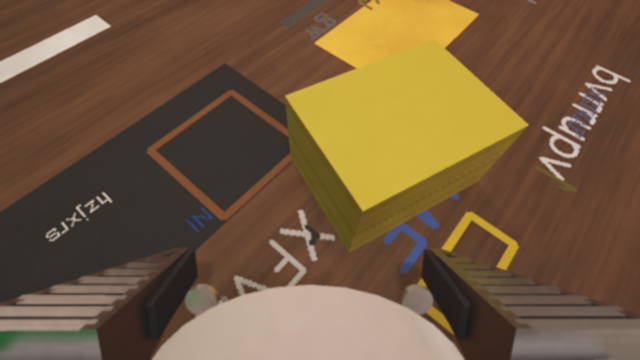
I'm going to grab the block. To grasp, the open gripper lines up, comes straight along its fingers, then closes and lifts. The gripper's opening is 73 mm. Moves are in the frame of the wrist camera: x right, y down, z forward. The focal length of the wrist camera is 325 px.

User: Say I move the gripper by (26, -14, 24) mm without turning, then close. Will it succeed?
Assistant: No.

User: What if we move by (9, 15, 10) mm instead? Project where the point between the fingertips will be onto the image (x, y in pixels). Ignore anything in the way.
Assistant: (337, 298)

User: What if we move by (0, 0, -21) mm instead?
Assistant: (308, 282)

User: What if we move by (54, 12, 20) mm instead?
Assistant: (453, 280)
